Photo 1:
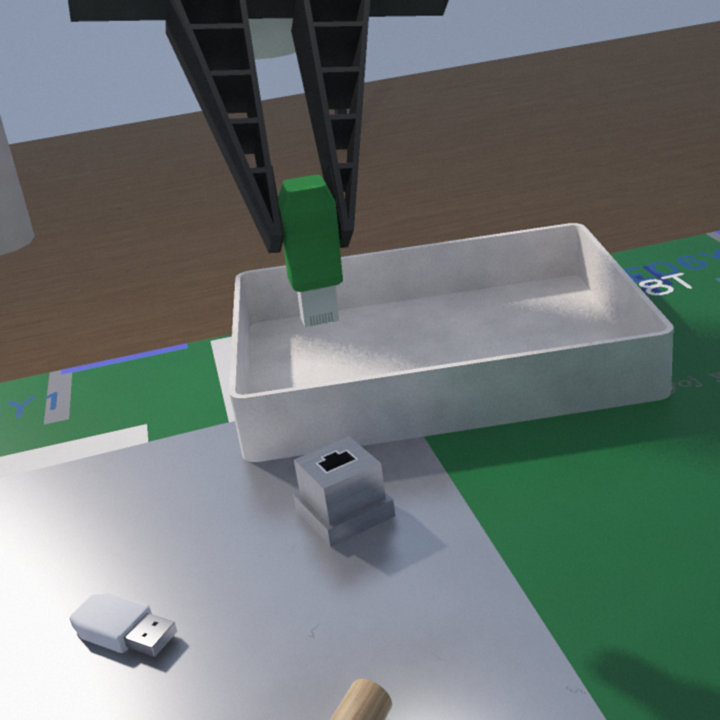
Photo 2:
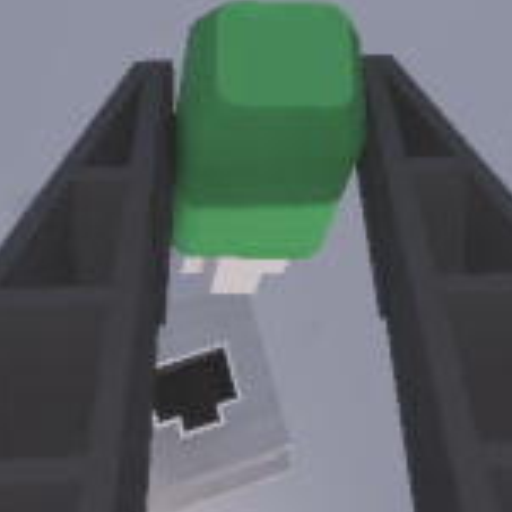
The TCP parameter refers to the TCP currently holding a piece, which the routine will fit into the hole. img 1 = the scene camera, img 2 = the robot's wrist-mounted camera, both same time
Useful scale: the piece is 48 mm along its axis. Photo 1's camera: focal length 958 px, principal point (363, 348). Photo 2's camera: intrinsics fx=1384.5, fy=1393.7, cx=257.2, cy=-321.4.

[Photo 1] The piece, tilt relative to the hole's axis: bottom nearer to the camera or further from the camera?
further
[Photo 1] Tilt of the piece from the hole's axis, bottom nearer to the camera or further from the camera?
further
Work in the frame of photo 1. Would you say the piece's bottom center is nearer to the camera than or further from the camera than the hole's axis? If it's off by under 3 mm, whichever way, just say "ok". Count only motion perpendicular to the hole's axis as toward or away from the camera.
nearer
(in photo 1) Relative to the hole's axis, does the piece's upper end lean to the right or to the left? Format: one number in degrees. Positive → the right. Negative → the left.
+2
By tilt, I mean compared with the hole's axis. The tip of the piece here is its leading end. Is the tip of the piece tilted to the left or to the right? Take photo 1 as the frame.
The tip is tilted to the left.
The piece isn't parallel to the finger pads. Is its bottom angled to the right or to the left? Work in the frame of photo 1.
right
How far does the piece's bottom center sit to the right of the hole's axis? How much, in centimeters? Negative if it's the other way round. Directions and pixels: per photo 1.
+0.18
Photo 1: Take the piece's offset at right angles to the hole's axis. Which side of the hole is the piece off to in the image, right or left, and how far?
Right, 1.8 mm
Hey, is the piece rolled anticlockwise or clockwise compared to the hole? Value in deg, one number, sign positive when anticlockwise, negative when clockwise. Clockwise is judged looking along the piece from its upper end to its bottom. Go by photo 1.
-16
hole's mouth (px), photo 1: (336, 461)
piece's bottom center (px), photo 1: (319, 319)
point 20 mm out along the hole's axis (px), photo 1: (329, 414)
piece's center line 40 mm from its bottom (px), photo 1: (306, 208)
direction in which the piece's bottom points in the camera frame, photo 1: [0.08, 0.84, 0.53]
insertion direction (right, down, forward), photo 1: [0.12, 0.88, 0.46]
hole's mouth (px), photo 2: (191, 384)
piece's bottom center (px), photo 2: (231, 244)
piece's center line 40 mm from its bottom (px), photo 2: (272, 93)
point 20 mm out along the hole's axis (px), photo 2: (205, 357)
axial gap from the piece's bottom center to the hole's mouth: 5.96 cm
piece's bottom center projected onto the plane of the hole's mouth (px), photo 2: (184, 348)
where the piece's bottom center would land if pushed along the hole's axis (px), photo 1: (342, 467)
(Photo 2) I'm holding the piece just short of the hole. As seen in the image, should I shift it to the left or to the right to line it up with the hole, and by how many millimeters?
To the right, 1.2 mm
